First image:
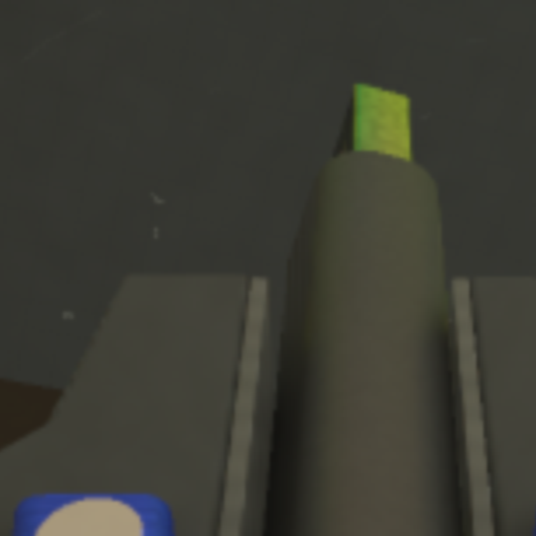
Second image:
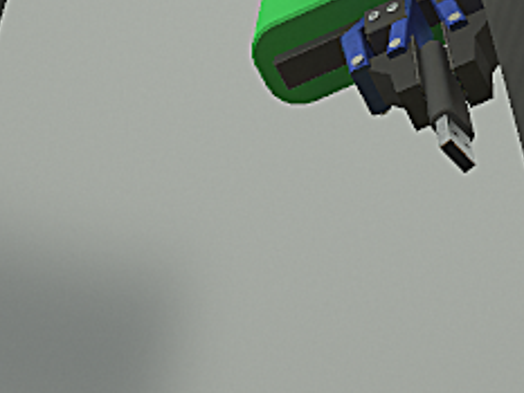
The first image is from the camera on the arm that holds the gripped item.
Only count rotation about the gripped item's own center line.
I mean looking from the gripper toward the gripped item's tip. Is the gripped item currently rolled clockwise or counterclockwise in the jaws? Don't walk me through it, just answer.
clockwise
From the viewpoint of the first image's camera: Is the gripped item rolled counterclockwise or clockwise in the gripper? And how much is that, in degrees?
15° clockwise
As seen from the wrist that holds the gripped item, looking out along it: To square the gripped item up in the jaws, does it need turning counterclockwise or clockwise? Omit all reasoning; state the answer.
counterclockwise
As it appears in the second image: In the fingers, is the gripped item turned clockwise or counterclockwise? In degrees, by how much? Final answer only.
15° counterclockwise
